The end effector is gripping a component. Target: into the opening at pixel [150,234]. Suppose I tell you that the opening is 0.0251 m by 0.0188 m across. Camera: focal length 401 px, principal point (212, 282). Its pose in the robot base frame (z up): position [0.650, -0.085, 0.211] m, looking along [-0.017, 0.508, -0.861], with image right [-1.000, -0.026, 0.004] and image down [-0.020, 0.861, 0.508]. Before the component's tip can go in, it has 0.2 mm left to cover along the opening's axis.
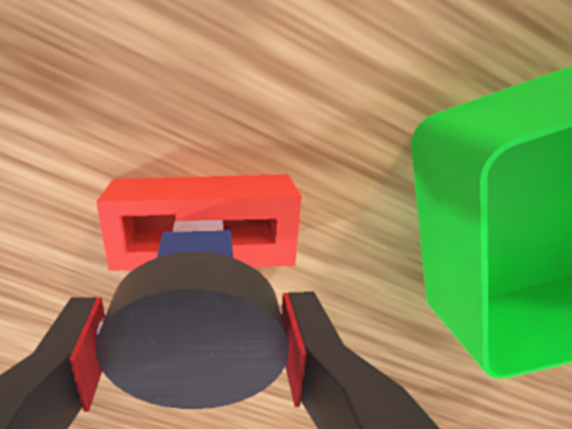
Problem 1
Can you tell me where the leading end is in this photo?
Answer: (199, 235)
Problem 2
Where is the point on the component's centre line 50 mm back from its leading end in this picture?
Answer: (196, 290)
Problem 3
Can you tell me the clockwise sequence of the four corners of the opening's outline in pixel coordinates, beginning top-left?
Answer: (121, 216), (175, 215), (178, 252), (126, 253)
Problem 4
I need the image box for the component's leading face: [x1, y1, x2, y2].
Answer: [176, 220, 221, 250]
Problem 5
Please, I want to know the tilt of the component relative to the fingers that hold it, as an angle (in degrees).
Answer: 0 degrees
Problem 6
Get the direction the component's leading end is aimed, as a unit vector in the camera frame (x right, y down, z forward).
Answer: [0.00, -0.51, 0.86]
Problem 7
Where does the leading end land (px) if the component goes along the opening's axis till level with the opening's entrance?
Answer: (199, 235)
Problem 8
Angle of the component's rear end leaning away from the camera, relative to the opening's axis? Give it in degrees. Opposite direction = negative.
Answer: 0
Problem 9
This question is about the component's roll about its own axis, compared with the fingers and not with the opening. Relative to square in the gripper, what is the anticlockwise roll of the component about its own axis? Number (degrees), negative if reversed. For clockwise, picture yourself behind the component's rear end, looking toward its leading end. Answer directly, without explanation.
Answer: 0
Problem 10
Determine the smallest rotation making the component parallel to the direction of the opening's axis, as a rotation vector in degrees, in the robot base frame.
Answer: [0, 0, 0]
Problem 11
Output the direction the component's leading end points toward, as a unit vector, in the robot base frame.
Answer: [0.00, 0.00, -1.00]
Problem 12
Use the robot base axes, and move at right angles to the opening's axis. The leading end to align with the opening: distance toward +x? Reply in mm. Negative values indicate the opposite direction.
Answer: 23.3
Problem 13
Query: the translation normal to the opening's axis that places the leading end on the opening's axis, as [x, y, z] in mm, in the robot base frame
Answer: [23.3, 0.3, 0.0]
